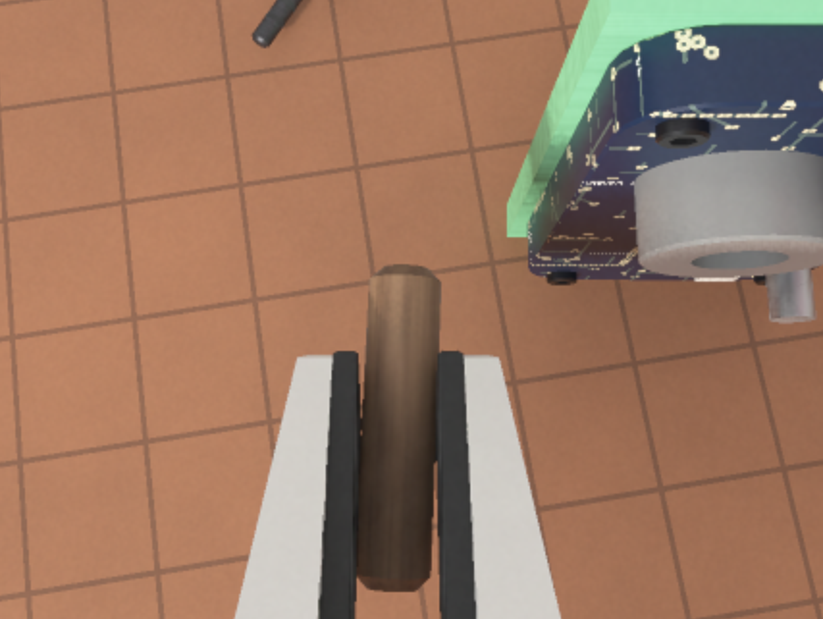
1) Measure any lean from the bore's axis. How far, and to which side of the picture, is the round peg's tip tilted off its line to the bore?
3° to the right
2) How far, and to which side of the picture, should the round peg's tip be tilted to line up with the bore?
3° to the left
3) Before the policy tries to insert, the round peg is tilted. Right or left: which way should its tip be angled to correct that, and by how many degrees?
Left, 3 degrees
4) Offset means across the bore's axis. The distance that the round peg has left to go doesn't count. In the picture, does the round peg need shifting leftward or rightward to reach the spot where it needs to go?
It needs shifting rightward.
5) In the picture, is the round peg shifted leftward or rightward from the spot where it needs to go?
It's shifted leftward.
